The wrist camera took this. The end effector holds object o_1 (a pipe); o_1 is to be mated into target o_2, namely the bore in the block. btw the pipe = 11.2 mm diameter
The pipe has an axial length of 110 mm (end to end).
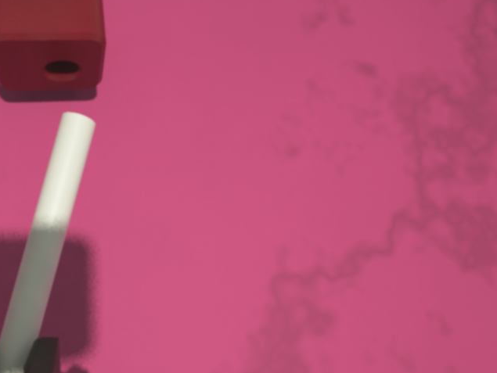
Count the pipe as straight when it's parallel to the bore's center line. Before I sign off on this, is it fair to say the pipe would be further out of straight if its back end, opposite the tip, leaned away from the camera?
Yes
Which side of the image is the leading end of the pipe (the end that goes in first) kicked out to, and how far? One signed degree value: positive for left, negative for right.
-19°
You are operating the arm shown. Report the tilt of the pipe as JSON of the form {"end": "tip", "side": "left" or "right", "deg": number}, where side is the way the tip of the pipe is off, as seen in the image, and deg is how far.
{"end": "tip", "side": "right", "deg": 19}
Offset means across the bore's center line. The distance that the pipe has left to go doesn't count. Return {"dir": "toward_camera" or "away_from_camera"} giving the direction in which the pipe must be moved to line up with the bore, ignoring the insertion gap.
{"dir": "away_from_camera"}
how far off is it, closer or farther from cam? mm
closer, 10 mm
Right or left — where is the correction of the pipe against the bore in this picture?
Left
